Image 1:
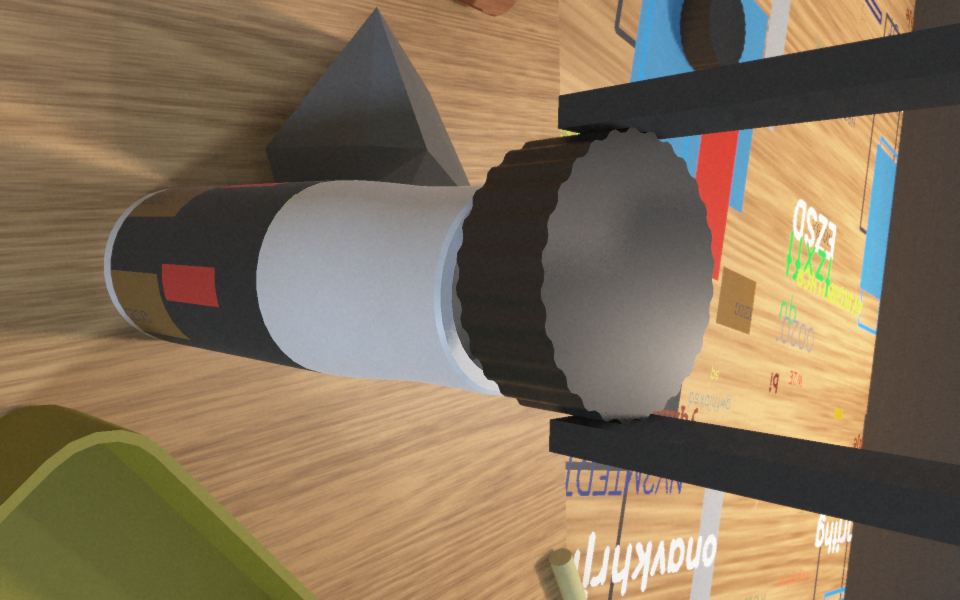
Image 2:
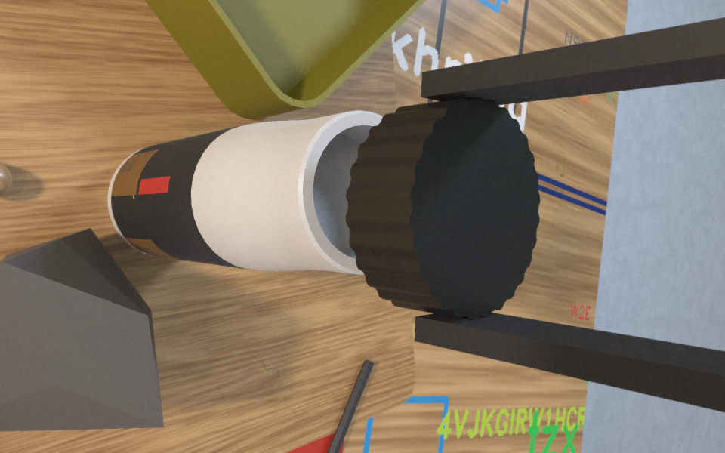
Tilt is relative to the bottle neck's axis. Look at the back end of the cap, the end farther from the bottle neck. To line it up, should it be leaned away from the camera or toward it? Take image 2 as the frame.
Toward it
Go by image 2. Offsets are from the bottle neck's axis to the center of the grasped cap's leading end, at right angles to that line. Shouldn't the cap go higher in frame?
Yes
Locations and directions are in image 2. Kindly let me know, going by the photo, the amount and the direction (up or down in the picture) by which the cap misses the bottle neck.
Down, 4 mm
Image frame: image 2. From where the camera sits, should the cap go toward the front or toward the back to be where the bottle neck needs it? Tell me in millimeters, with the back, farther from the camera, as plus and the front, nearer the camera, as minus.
-4 mm
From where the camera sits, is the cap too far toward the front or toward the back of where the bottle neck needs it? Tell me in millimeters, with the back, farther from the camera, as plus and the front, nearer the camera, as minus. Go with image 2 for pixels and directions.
+4 mm
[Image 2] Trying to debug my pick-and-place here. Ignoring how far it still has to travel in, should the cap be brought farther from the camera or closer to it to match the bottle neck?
Closer
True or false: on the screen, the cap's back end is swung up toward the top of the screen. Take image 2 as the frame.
False
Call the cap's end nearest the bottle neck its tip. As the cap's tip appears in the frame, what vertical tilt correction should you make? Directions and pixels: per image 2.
Tip tilted down
